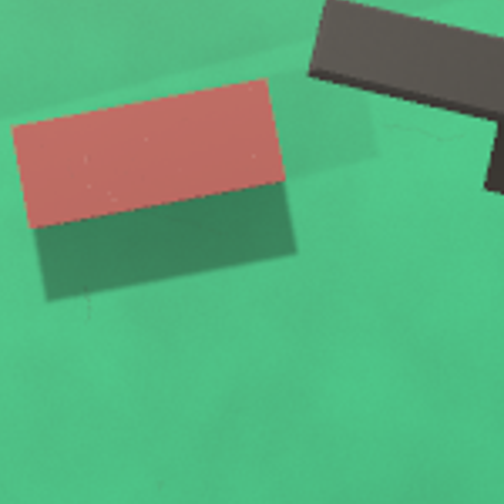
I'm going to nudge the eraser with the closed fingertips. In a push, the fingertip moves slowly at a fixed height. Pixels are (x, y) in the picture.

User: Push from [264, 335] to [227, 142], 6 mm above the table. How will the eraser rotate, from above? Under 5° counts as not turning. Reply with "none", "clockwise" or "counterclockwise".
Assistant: counterclockwise

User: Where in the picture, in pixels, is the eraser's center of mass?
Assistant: [149, 154]

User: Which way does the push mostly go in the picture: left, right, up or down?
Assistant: up
